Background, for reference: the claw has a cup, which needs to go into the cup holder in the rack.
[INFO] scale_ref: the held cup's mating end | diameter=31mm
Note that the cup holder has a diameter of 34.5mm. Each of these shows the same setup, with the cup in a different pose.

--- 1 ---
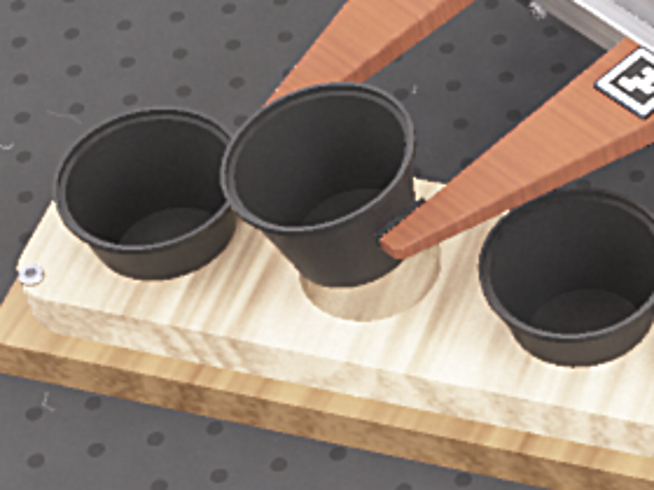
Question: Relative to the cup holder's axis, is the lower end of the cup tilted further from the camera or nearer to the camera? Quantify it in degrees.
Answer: Nearer, 3°
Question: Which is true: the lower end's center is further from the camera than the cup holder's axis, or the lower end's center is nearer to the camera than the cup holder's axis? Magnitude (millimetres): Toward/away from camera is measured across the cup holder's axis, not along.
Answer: Nearer, 2.2 mm
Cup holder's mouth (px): (370, 265)
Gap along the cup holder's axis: 14.0 mm

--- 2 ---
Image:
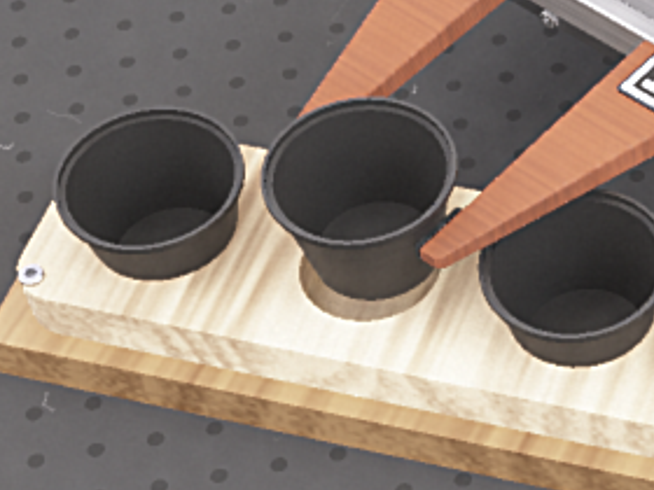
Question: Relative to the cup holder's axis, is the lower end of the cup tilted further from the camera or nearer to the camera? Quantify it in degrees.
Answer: 0°
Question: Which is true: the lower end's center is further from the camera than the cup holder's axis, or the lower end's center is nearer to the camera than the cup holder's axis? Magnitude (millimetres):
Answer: Further, 0.1 mm
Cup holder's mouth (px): (370, 265)
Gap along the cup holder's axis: 4.9 mm

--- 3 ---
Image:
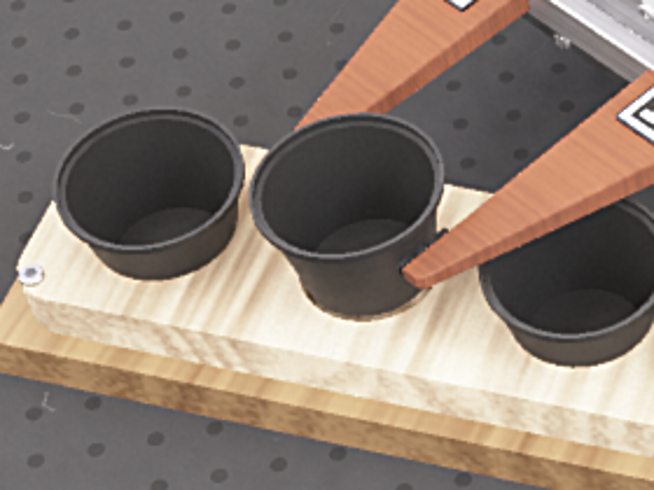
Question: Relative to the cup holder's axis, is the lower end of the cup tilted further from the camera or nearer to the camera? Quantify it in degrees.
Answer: Nearer, 2°
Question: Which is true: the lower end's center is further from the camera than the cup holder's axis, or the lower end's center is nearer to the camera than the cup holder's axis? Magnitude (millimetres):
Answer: Nearer, 3.7 mm
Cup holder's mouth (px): (370, 265)
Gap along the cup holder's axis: 3.9 mm

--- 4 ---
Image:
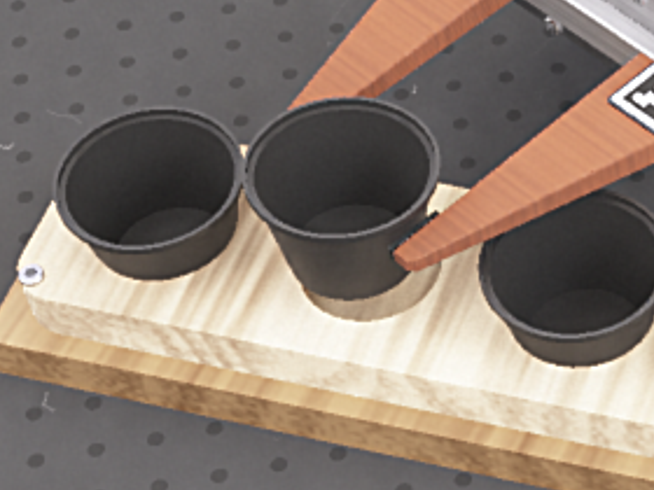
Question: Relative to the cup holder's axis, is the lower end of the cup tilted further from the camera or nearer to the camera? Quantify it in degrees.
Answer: Nearer, 2°
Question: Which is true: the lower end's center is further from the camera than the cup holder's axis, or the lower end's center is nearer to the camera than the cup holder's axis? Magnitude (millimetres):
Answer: Nearer, 0.6 mm
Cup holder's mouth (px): (370, 265)
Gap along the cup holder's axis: 7.2 mm

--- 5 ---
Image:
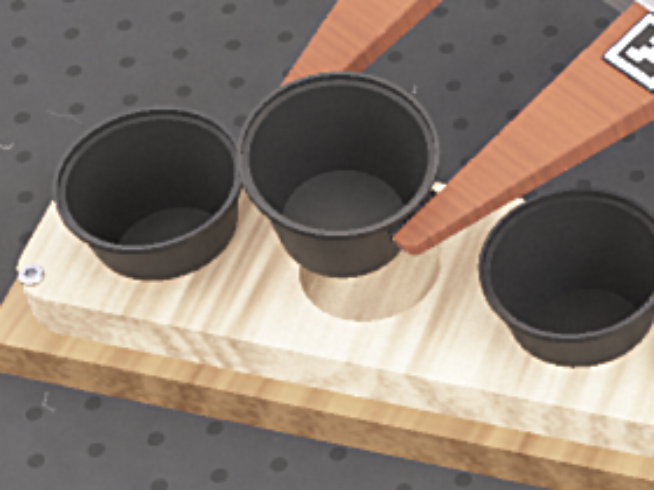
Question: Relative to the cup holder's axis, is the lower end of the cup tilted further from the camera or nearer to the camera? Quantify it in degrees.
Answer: Further, 8°
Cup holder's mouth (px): (370, 265)
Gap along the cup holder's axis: 16.5 mm

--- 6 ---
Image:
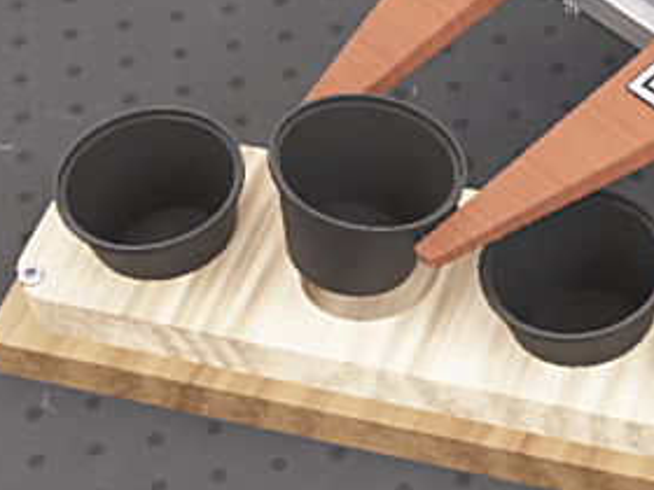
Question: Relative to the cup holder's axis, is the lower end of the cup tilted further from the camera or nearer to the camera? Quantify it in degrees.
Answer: Nearer, 2°
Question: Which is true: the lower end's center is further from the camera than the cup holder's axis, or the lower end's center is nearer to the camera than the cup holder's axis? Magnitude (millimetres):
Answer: Nearer, 2.2 mm
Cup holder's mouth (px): (370, 265)
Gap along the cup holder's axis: 10.1 mm

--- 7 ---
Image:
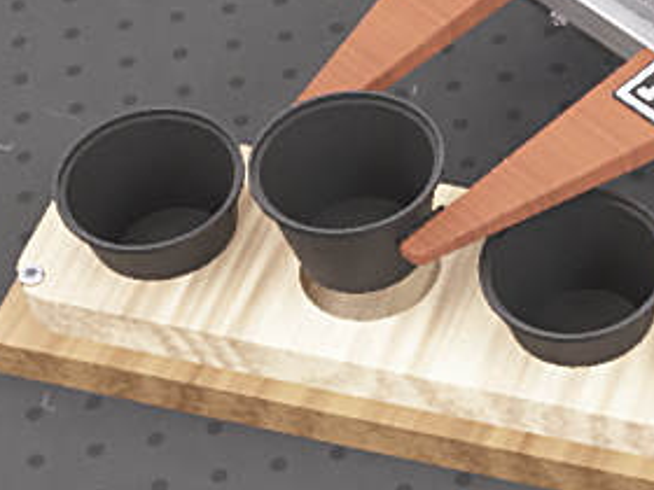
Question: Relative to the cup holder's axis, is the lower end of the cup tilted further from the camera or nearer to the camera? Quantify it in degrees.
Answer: Nearer, 2°
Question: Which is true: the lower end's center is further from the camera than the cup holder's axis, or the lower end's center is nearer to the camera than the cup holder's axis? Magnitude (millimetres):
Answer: Further, 1.3 mm
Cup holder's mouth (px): (370, 265)
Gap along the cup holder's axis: 6.7 mm

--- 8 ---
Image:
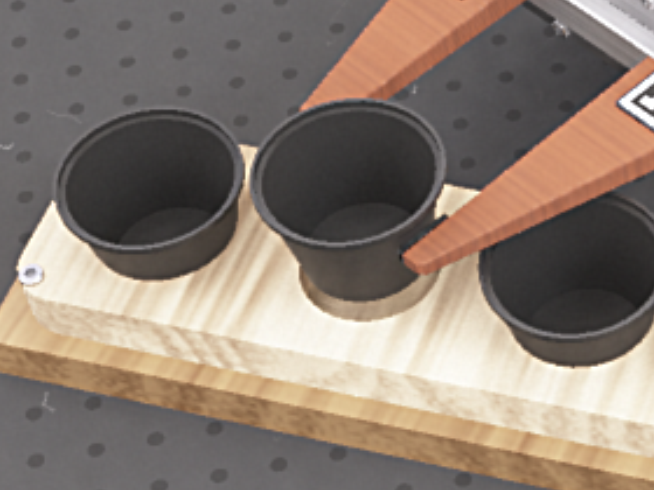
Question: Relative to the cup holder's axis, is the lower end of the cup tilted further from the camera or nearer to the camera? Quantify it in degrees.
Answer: 0°
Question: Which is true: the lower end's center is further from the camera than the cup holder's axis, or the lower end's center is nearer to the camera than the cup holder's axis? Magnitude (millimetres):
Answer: 0.0 mm
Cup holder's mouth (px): (370, 265)
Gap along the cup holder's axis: 5.5 mm
